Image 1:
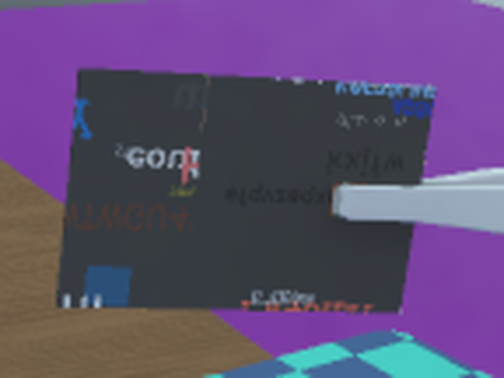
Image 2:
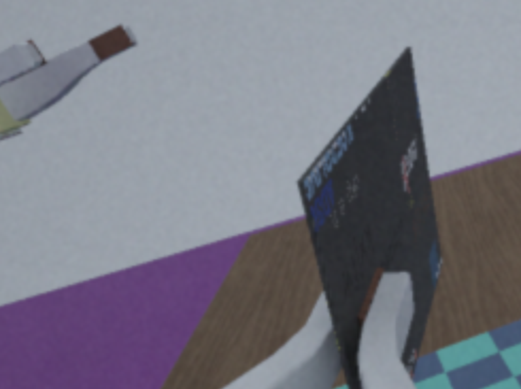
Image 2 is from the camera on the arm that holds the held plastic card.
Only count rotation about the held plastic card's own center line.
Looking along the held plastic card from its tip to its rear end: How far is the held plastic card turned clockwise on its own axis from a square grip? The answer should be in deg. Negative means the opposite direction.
+4

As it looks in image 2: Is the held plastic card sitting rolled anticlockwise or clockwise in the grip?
anticlockwise
